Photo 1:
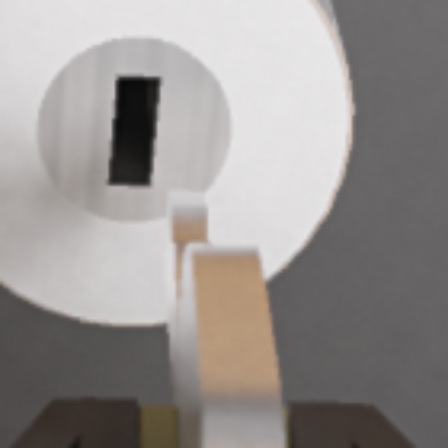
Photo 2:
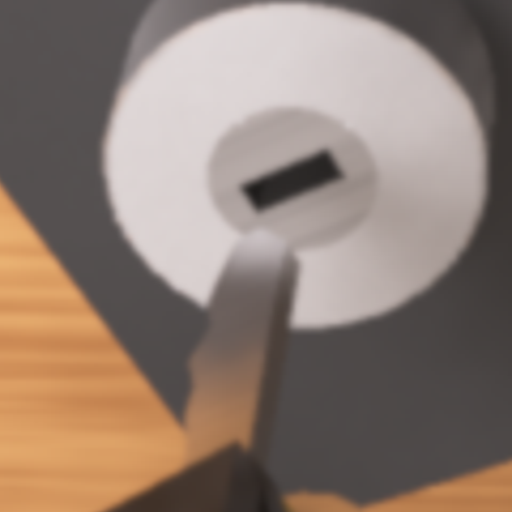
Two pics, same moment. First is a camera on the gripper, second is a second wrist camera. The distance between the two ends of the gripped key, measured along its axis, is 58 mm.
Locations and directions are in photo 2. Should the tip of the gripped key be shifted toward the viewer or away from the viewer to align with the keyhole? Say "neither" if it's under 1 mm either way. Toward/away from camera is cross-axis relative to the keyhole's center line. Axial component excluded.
away
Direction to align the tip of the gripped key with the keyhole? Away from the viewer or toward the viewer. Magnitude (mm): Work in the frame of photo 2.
2.5 mm away
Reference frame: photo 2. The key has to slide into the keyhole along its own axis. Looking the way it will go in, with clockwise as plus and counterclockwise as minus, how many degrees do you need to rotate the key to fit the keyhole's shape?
+3°
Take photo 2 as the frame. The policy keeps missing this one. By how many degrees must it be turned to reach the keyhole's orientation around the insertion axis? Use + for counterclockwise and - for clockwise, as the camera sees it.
-3°
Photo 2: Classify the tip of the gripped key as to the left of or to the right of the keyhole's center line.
left
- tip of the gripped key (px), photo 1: (183, 206)
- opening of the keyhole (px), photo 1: (134, 131)
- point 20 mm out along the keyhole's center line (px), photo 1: (138, 259)
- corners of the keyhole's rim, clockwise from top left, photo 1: (116, 73), (161, 76), (151, 187), (107, 184)
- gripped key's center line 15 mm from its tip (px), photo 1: (192, 314)
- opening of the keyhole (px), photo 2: (291, 181)
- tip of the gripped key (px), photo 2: (256, 245)
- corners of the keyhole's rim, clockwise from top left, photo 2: (237, 185), (327, 146), (346, 177), (256, 214)
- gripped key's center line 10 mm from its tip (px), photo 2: (238, 337)
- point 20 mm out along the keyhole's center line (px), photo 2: (259, 356)
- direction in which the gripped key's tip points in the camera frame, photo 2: [0.19, -0.77, 0.62]
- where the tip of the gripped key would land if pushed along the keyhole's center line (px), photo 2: (275, 149)
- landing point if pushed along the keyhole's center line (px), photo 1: (178, 137)
